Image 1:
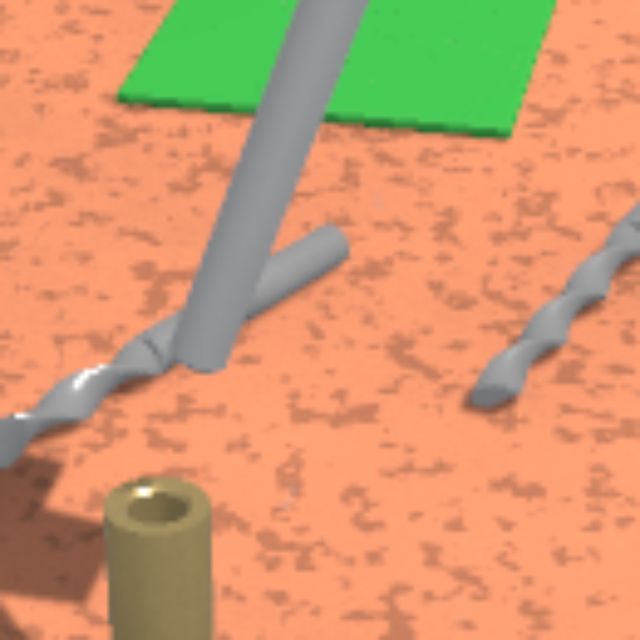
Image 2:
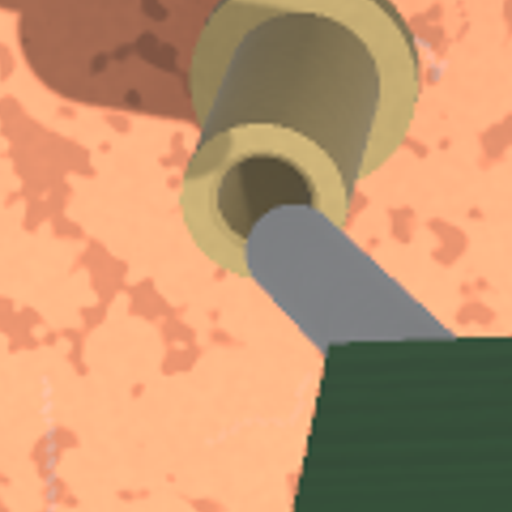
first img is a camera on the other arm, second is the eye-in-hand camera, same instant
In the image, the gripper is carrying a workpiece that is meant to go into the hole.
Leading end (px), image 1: (195, 360)
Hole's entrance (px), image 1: (157, 504)
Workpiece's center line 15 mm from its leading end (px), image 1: (267, 172)
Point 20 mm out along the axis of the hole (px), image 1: (147, 258)
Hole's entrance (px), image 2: (263, 202)
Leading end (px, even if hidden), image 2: (290, 249)
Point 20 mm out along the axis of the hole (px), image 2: (208, 363)
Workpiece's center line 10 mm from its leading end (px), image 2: (340, 299)
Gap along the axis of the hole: 11 mm
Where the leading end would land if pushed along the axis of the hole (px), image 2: (317, 164)
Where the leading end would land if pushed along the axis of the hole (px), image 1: (199, 495)
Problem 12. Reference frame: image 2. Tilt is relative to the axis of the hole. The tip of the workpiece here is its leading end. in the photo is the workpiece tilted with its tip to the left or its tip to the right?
left
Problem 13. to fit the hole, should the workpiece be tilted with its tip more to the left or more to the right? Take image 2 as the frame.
right
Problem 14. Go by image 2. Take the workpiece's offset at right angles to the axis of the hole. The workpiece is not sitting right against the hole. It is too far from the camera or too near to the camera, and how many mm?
Too near to the camera, by 3 mm.
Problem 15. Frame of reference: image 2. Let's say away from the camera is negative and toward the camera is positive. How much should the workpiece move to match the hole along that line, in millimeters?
-3 mm
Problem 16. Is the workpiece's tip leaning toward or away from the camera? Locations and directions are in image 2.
It's leaning away from the camera.
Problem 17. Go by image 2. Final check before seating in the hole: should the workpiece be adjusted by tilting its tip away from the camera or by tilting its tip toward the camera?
It should be adjusted by tilting its tip 14° toward the camera.
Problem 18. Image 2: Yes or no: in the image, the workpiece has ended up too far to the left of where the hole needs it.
No
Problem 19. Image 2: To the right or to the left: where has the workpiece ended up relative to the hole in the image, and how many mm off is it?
To the right, 2 mm
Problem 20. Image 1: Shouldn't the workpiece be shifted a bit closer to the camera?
Yes
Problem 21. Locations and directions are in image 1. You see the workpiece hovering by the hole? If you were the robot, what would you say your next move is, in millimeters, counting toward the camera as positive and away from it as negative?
+1 mm
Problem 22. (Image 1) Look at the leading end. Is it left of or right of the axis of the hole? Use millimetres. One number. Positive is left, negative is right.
-3
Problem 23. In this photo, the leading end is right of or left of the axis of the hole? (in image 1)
Right
